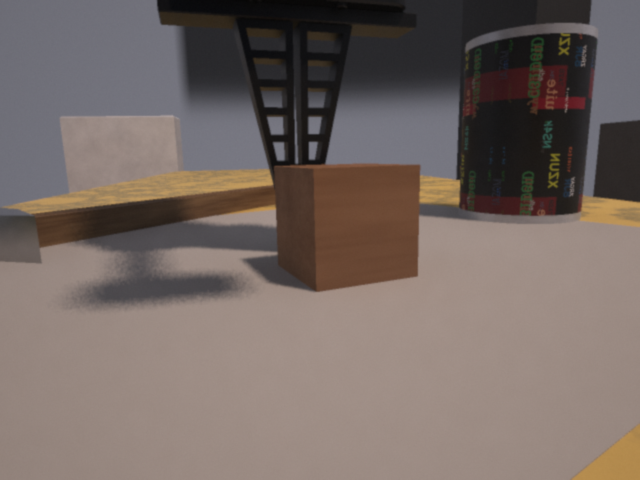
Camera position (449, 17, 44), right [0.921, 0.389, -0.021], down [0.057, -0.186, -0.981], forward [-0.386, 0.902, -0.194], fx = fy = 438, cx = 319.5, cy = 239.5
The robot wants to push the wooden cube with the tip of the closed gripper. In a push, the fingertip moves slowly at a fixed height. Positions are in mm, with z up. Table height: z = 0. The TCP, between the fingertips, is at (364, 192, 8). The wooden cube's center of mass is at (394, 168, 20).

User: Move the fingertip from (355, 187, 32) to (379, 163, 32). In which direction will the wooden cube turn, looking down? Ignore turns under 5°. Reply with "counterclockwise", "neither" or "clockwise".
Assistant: counterclockwise
